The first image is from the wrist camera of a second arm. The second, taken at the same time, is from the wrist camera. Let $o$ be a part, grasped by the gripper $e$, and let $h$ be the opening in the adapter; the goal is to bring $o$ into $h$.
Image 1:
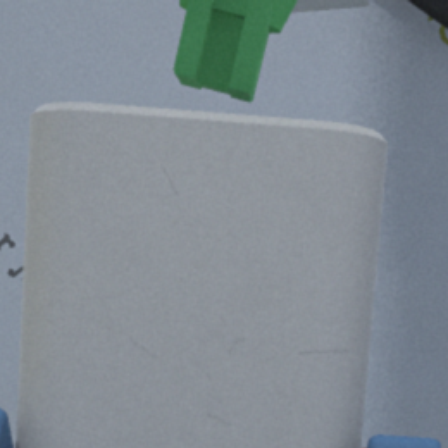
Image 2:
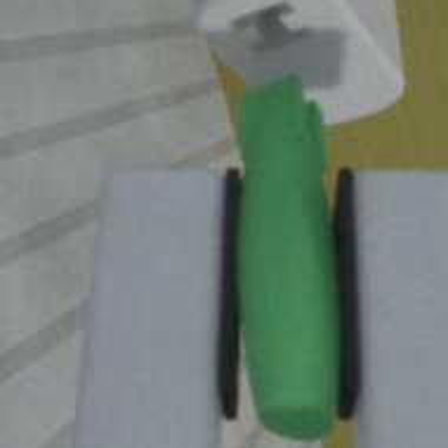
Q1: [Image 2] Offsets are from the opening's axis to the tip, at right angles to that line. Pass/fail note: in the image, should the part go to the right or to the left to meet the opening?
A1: To the left
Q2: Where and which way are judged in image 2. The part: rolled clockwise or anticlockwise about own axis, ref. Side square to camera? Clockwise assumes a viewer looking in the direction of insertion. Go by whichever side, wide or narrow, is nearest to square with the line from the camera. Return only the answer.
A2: Anticlockwise
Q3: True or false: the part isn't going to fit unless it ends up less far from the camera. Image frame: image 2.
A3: True
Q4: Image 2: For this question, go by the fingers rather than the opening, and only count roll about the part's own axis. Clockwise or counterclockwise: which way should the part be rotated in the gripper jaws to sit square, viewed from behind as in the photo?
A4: Clockwise
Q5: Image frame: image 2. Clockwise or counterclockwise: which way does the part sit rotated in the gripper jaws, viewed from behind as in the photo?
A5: Counterclockwise
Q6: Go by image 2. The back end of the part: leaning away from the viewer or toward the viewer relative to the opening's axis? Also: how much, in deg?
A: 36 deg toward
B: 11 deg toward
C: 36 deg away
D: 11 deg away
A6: B
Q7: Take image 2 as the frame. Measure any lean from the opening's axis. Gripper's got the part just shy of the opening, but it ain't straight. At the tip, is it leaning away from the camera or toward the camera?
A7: Away
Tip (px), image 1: (214, 88)
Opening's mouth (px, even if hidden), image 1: (298, 136)
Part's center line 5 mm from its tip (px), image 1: (227, 31)
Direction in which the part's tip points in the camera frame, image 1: [-0.25, 0.95, 0.20]
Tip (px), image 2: (281, 101)
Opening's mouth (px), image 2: (271, 28)
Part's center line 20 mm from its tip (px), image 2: (288, 251)
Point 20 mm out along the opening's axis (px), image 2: (278, 197)
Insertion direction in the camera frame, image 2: [-0.04, -0.85, 0.53]
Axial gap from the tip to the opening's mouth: 4 mm
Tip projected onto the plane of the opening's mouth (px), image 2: (280, 71)
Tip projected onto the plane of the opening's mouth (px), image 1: (211, 135)
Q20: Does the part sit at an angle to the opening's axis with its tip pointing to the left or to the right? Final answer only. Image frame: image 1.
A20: Left
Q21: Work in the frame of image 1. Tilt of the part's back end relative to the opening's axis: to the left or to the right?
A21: Right
